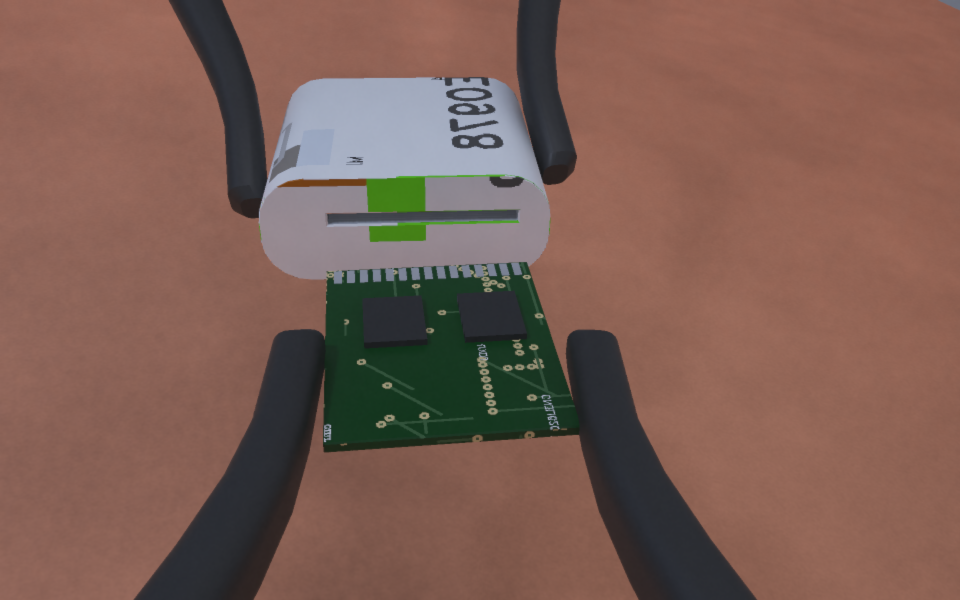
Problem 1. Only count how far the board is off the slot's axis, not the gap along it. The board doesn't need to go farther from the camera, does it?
No, it doesn't.
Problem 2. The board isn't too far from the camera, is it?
Yes, it is.
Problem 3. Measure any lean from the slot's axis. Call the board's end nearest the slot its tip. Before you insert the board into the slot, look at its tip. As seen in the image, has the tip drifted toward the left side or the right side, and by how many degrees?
The left side, 3 degrees
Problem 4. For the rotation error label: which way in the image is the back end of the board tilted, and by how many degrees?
Right, 3°
